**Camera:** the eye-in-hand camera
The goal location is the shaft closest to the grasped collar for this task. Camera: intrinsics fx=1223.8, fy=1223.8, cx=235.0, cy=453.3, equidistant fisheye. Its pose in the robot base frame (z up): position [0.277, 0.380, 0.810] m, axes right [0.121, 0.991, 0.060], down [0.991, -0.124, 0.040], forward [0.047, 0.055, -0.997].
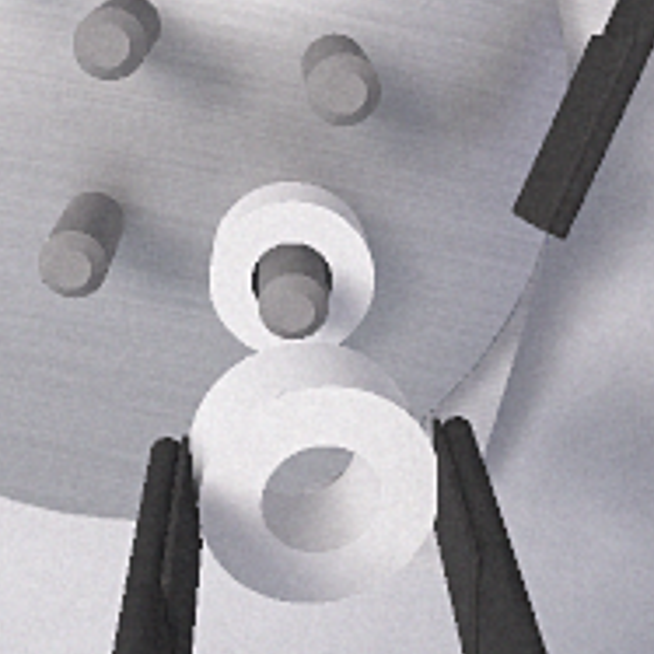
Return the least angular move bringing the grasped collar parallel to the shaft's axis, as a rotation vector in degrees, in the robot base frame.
[7, 0, -3]
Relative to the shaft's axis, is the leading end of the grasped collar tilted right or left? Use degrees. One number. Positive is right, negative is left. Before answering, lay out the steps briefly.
Leading end at (301, 446)
10 mm back along its center line: (317, 490)
If it were straight, that would be at (303, 491)
The difference has a component of 14.0 px right
At about 10.14 px/mm, that's 14.0 / 10.14 = 1.4 mm
Its rear end leans asin(1.4 / 10) = 8° that way, so its leading end points left
Answer: -8
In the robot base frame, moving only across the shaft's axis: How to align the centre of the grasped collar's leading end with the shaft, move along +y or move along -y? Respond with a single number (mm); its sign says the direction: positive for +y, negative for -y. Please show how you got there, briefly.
Move right ≈ 0.0 mm, along [0.06, 0.99, 0.11]
Move to the far side ≈ -0.6 mm, along [0.91, -0.01, -0.40]
y: 0.0 × 0.99 + -0.6 × -0.01 = 0.0 mm
Answer: 0.0
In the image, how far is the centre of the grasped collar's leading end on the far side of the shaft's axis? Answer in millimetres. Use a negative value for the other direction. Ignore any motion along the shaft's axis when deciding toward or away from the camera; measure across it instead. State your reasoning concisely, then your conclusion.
Leading end at (301, 446), shaft at (293, 312)
Gap along the axis ≈ 39.6 mm
Pushed straight on, it lands at (293, 316)
Its miss has a component of 4.5 px to the far side
Scale that way ≈ 6.93 px/mm
Offset = 4.5 / 6.93 = 0.6 mm
Answer: +0.6
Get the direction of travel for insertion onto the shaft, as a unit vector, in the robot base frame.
[-0.40, 0.13, -0.91]
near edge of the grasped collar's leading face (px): (295, 341)
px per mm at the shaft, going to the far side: 6.9
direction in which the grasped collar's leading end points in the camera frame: [-0.11, -0.44, 0.89]
